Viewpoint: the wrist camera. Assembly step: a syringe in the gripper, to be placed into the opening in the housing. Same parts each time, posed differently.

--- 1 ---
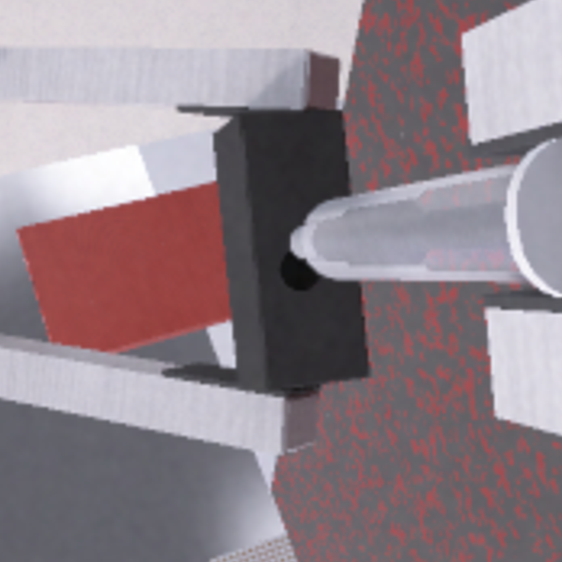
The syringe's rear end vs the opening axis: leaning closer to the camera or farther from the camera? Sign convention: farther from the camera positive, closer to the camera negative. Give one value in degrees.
0
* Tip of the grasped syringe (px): (306, 242)
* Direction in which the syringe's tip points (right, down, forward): [-0.34, 0.01, 0.94]

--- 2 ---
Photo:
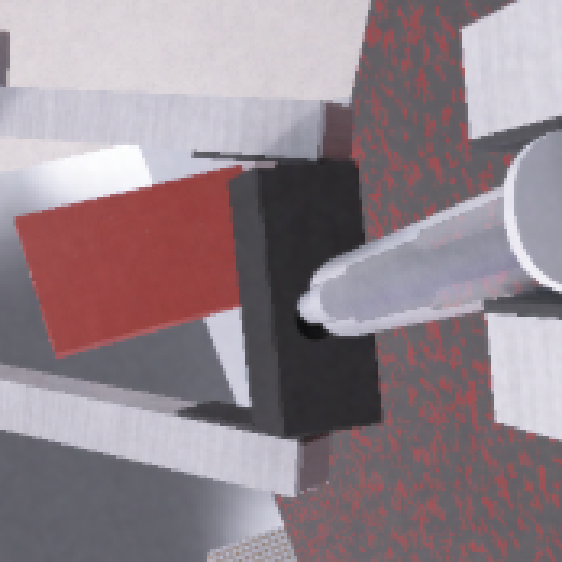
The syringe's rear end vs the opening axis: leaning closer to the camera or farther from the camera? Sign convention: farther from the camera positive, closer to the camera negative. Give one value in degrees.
-1
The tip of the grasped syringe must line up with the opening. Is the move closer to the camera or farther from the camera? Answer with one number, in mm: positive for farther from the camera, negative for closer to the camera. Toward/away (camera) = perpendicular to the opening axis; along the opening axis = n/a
2.5
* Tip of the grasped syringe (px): (314, 306)
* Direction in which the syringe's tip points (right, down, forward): [-0.33, 0.12, 0.94]

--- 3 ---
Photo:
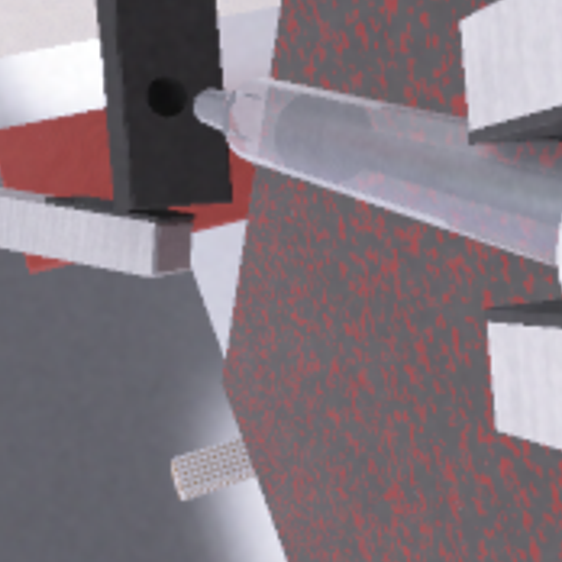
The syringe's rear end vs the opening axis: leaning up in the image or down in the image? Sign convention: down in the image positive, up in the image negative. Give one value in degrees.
11
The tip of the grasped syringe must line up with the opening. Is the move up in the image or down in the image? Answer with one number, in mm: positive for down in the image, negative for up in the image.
-3.7
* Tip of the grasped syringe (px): (210, 106)
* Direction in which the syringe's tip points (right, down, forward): [-0.53, -0.23, 0.82]

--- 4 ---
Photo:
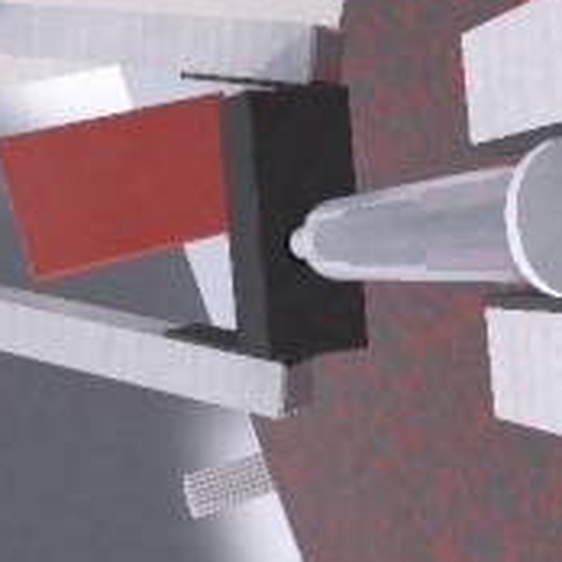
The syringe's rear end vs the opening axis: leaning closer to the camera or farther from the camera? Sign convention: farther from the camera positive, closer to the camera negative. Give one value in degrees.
-1
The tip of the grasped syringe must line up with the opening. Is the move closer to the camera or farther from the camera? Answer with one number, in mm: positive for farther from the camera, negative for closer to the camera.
2.2
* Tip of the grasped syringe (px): (306, 242)
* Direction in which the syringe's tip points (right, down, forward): [-0.34, 0.01, 0.94]

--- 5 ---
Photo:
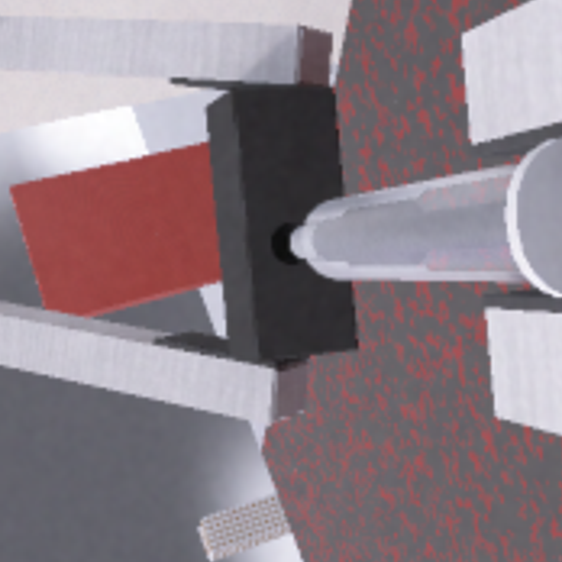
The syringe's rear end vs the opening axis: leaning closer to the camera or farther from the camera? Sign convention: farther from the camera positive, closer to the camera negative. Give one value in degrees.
0
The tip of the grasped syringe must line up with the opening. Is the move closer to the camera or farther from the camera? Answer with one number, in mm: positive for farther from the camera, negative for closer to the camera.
0.0
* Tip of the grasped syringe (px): (306, 242)
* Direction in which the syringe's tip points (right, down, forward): [-0.34, 0.01, 0.94]

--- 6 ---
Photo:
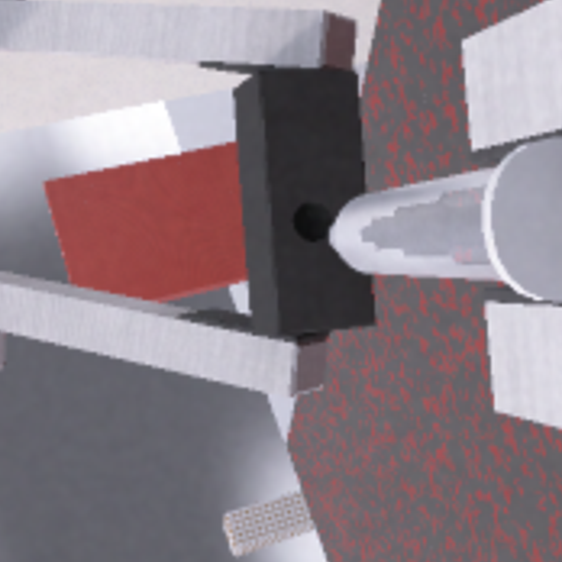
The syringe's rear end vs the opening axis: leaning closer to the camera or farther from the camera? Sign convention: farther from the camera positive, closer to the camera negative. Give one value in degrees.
-3
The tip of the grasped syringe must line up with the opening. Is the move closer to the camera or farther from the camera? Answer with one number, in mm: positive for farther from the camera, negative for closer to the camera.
-1.1
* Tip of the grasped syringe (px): (344, 235)
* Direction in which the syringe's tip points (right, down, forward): [-0.26, 0.00, 0.96]
